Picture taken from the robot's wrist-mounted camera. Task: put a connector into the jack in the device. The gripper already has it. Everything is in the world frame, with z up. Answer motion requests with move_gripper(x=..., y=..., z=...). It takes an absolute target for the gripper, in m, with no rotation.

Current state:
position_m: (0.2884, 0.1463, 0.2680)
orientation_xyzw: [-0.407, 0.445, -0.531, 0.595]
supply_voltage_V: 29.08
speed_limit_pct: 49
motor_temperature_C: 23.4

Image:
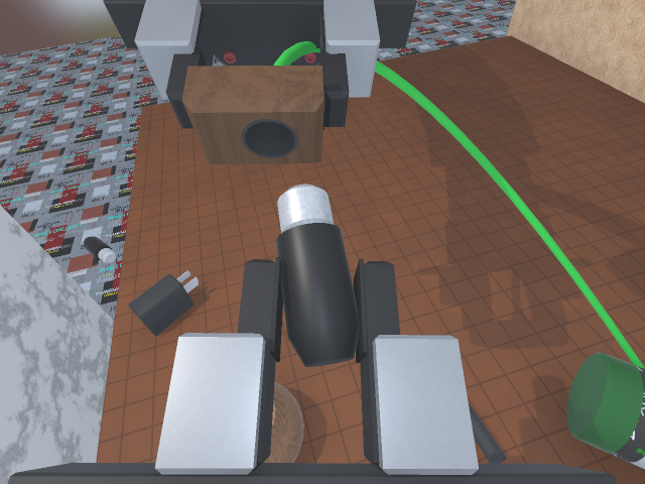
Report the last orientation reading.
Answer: [-0.407, 0.445, -0.531, 0.595]
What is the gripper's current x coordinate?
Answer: 0.2884
